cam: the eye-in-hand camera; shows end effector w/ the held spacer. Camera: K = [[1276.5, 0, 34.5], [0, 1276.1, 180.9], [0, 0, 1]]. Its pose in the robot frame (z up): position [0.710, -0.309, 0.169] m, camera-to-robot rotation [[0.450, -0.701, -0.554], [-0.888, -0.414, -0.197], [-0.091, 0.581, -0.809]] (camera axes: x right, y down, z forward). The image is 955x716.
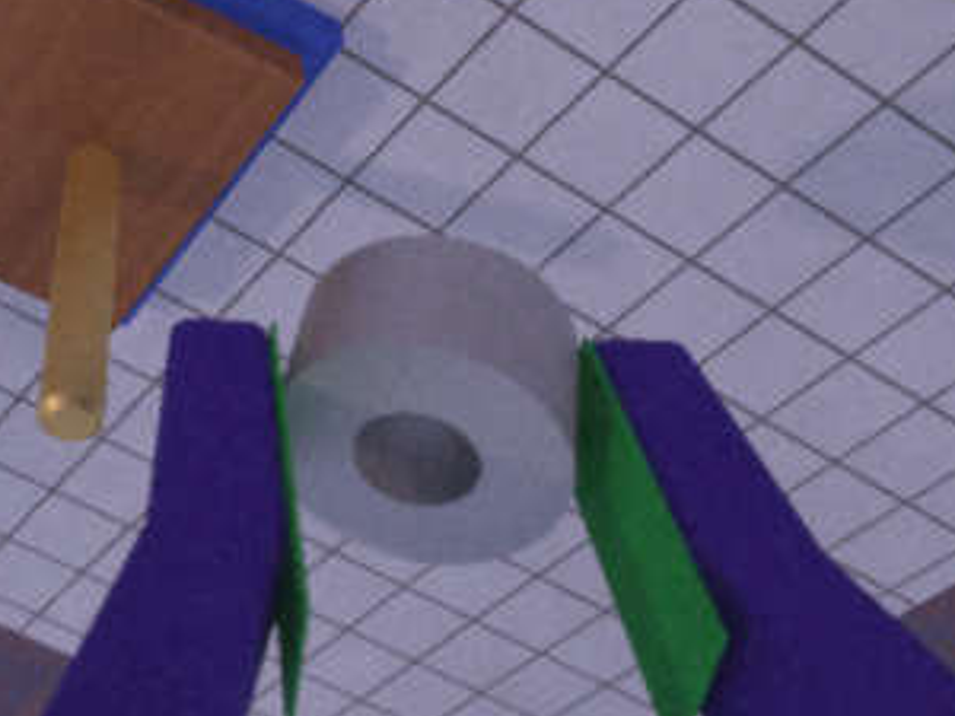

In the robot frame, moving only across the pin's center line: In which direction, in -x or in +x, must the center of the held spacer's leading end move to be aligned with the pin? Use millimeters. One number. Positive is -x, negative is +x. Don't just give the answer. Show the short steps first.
Move right ≈ -38.9 mm, along [0.57, -0.82, 0.00]
Move away from the camera ≈ 14.0 mm, along [-0.82, -0.57, 0.00]
x: -38.9 × 0.57 + 14.0 × -0.82 = -33.7 mm
Answer: 33.7
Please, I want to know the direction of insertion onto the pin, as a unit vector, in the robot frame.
[0.00, 0.00, -1.00]
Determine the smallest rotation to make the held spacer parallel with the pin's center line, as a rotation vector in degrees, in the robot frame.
[14, 6, 0]
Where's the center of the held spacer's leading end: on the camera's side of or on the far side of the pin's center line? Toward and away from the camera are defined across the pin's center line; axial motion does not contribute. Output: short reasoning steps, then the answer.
Leading end at (436, 342), pin at (70, 424)
Gap along the axis ≈ 3.6 mm
Pushed straight on, it lands at (430, 318)
Its miss has a component of 94.3 px towards the camera
Scale that way ≈ 6.74 px/mm
Offset = 94.3 / 6.74 = 14.0 mm
Answer: Camera's side
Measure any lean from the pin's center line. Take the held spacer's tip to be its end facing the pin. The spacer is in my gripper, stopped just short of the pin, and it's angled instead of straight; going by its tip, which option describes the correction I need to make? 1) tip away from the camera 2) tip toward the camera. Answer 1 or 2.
2
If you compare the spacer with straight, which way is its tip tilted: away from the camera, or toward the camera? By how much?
Away from the camera, 3 degrees
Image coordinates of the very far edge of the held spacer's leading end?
(429, 439)
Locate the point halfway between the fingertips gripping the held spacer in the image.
(417, 384)
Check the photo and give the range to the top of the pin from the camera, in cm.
14.7 cm
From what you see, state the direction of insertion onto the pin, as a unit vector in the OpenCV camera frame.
[0.09, -0.58, 0.81]
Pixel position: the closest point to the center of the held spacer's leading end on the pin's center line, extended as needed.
(67, 448)
